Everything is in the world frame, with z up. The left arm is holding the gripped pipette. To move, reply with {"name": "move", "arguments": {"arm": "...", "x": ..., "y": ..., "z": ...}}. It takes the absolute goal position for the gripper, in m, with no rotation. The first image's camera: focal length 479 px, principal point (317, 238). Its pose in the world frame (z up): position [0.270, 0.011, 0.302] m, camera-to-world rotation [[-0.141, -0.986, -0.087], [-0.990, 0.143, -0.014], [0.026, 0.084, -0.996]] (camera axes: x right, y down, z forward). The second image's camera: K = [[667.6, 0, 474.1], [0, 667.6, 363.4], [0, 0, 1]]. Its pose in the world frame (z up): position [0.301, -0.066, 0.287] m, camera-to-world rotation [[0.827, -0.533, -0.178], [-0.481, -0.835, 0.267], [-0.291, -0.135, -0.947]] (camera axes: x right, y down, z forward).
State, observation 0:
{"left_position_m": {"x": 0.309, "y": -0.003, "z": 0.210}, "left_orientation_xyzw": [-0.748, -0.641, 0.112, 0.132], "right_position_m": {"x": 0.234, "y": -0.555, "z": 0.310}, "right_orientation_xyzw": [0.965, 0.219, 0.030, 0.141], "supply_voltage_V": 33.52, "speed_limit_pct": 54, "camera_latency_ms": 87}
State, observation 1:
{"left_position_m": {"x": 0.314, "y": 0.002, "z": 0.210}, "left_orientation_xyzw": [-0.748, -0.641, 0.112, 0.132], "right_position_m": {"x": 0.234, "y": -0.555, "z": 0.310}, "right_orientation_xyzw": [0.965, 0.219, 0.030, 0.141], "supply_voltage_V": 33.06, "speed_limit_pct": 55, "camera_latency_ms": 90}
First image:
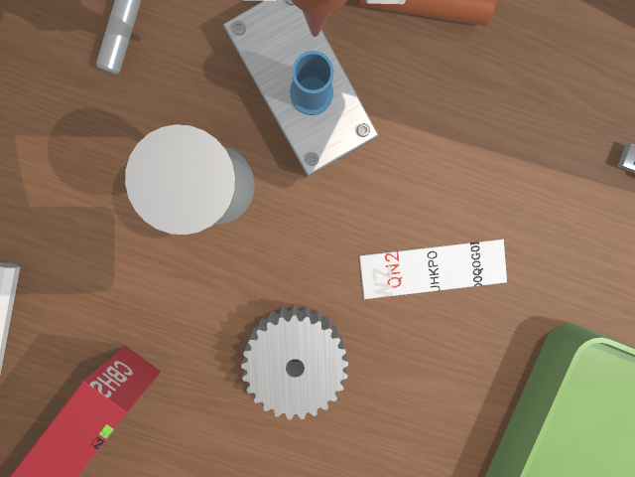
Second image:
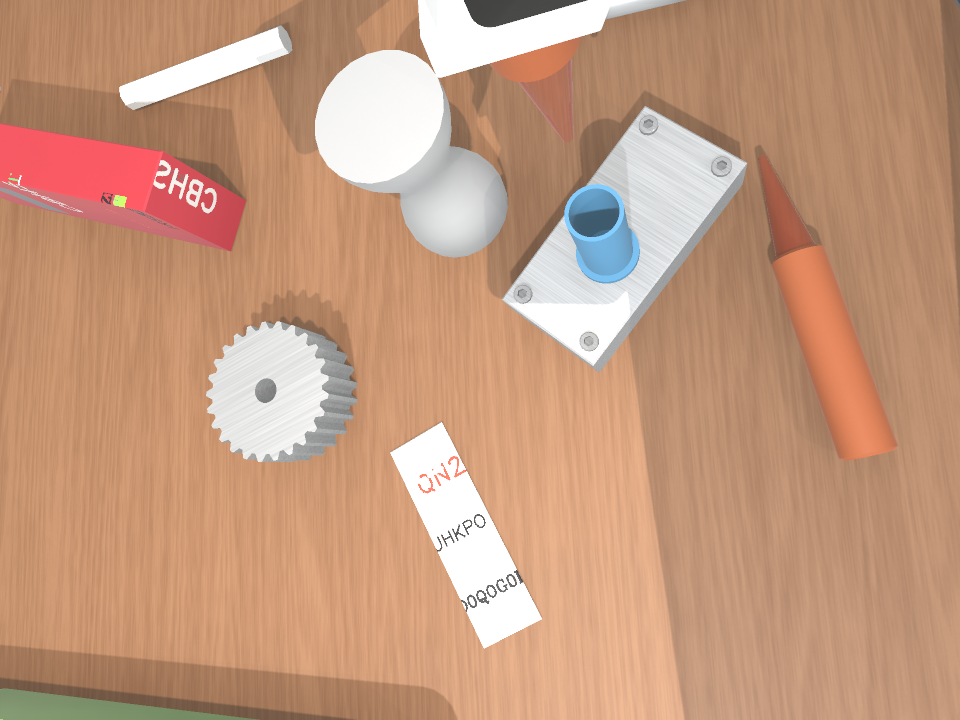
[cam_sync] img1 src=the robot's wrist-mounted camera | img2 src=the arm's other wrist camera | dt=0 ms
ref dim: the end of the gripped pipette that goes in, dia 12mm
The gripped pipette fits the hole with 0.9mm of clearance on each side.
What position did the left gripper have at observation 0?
{"x": 0.309, "y": -0.003, "z": 0.210}
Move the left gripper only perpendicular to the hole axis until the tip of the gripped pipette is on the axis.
{"name": "move", "arguments": {"arm": "left", "x": 0.314, "y": 0.002, "z": 0.210}}
